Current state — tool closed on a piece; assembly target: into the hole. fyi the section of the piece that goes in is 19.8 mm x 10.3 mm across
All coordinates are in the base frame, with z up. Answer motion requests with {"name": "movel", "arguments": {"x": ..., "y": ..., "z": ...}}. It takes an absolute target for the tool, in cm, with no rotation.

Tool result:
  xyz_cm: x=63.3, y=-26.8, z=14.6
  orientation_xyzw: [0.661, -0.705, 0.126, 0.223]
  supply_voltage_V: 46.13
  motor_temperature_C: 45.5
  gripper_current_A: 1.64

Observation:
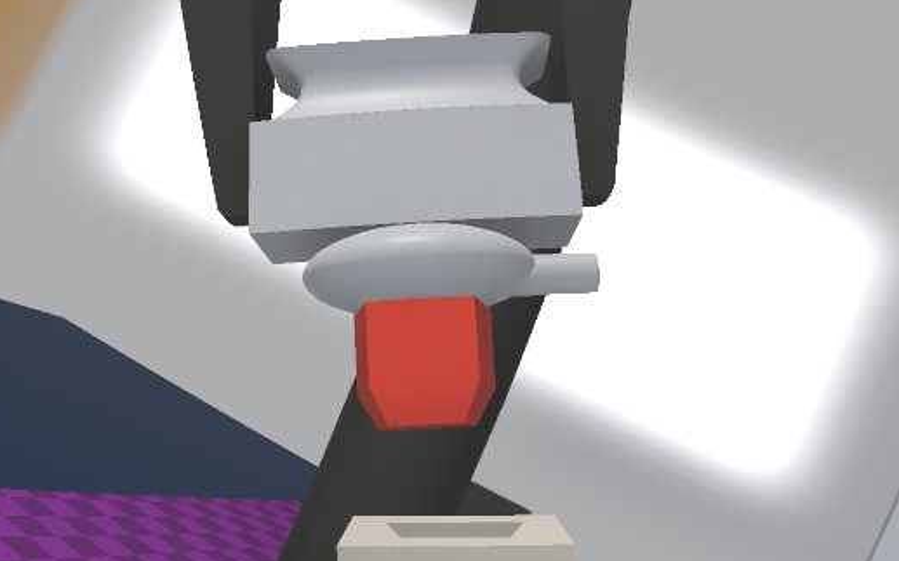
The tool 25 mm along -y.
{"name": "movel", "arguments": {"x": 63.3, "y": -29.3, "z": 14.6}}
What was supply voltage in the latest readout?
46.13 V
